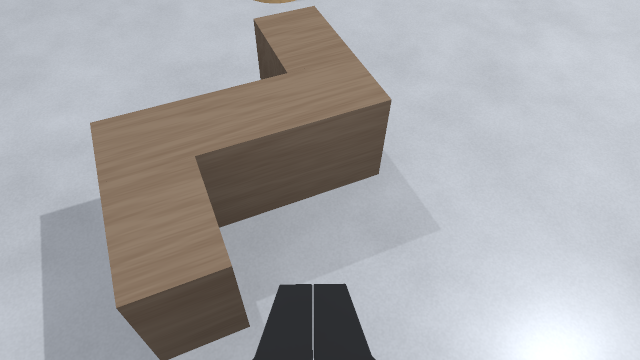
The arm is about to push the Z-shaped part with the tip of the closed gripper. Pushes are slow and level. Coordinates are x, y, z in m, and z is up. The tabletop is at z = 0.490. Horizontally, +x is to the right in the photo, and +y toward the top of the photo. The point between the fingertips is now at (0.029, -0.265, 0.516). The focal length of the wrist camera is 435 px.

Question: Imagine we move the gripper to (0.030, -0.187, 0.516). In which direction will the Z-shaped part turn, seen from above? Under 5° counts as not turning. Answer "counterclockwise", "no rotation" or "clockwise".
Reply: counterclockwise

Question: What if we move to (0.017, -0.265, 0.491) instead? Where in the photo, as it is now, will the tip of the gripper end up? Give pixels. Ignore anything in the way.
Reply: (267, 359)

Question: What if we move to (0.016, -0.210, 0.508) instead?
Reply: (271, 154)
